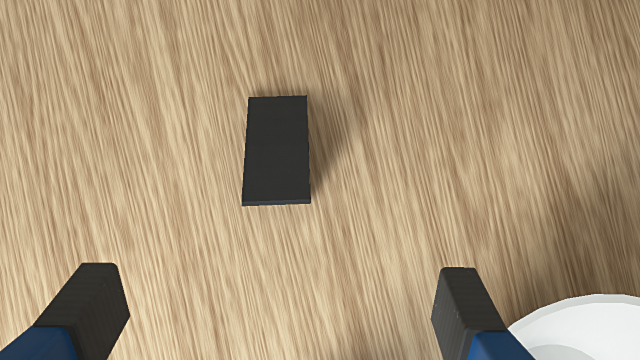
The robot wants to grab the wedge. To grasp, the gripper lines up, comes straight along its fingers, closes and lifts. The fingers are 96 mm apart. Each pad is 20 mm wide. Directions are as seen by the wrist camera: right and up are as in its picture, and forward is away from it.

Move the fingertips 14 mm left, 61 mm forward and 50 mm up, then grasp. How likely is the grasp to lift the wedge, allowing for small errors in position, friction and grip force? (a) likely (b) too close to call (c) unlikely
b
